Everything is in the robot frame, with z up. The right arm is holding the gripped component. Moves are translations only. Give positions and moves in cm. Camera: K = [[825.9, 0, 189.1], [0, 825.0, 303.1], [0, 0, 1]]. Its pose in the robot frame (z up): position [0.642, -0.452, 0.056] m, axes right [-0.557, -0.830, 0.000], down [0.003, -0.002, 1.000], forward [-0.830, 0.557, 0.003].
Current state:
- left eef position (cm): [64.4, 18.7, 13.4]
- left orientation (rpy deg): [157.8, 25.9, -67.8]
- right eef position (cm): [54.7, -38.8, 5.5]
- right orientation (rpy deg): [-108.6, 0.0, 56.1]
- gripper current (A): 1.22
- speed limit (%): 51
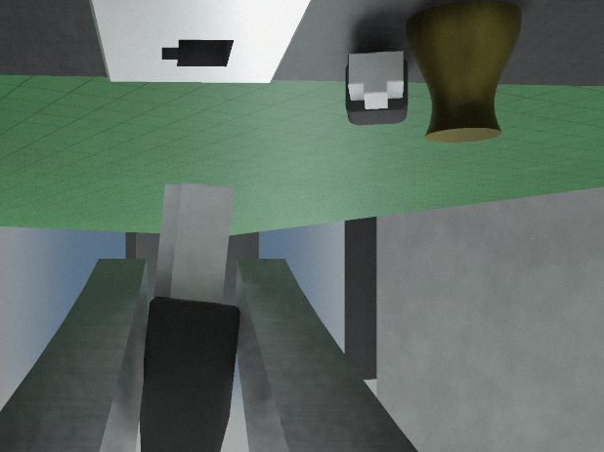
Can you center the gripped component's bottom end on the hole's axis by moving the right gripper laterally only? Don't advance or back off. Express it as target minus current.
[-0.4, 0.3, 0.0]
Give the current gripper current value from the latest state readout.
1.22 A
